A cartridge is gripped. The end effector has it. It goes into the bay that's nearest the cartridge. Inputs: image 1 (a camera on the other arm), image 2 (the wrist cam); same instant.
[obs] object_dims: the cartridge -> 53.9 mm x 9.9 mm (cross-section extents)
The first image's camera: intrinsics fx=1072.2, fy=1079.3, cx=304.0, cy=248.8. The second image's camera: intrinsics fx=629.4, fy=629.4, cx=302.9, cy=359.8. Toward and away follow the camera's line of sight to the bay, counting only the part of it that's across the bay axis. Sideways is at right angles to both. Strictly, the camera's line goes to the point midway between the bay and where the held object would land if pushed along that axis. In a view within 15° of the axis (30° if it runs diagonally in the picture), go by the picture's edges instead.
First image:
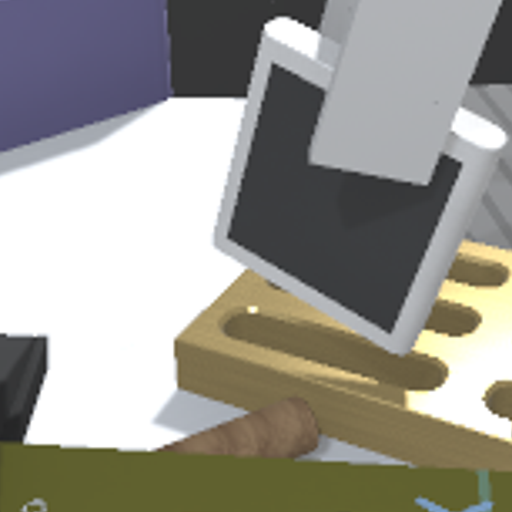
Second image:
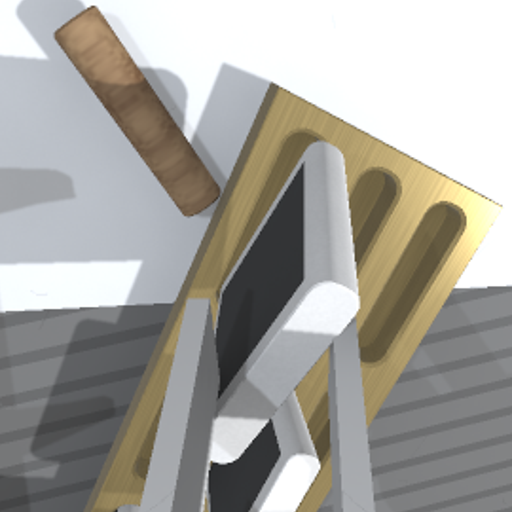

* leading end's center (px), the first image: (312, 289)
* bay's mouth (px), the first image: (329, 346)
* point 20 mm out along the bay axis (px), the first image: (331, 274)
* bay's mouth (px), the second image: (269, 229)
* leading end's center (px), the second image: (277, 230)
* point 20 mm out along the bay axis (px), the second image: (280, 251)
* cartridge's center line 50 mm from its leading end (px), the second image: (270, 358)
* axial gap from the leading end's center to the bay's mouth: 16 mm
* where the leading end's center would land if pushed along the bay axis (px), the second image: (269, 214)
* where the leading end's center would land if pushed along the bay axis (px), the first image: (311, 346)
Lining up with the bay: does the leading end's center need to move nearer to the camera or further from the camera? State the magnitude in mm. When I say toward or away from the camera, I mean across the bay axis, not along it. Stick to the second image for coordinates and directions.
further, 4 mm
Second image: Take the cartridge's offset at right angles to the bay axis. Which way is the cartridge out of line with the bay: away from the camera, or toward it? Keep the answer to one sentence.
It is out of line toward the camera.
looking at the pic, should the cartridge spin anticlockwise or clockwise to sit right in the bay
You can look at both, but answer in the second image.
anticlockwise
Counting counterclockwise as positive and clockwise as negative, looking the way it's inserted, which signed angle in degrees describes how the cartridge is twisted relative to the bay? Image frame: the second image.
-2°
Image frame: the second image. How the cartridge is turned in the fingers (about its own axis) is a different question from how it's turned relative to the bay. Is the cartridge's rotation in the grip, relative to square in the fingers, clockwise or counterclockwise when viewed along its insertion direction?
Clockwise
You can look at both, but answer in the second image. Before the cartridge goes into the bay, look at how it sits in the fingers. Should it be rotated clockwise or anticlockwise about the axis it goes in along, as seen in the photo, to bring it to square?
It should be rotated anticlockwise.
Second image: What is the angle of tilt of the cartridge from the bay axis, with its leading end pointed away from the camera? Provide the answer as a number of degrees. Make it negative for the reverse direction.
-8
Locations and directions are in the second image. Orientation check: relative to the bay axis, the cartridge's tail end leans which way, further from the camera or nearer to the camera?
further
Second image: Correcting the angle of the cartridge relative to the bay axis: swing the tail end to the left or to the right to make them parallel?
right
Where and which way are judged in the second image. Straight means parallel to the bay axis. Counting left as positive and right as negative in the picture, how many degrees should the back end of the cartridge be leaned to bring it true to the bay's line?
-16°
